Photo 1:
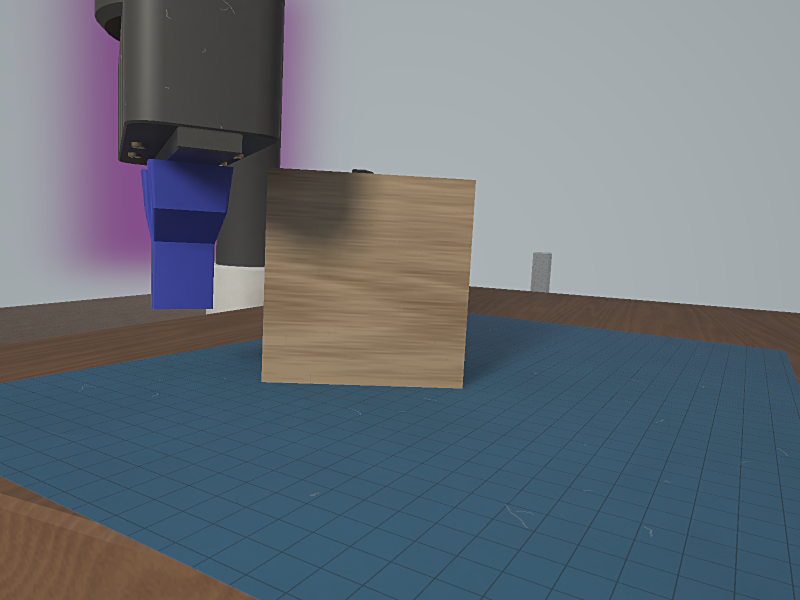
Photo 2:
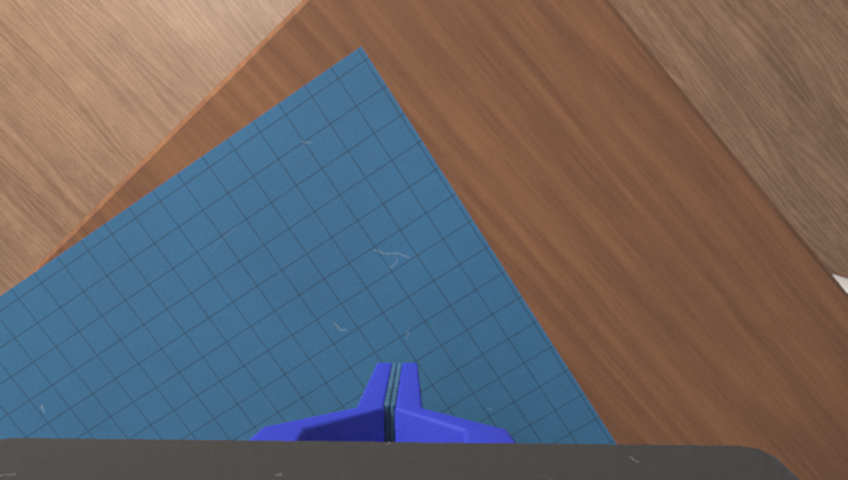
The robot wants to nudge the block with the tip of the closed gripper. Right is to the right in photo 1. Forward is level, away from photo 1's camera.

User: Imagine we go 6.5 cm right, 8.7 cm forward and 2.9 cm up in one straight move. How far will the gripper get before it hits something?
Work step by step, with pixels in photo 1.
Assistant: Path of the gripper's tip: (181, 307) to (361, 241)
Height above the table: 3.0 cm to 5.8 cm
After 1.9 cm, a finger hits the block at (268, 167).
Answer: About 1.9 cm
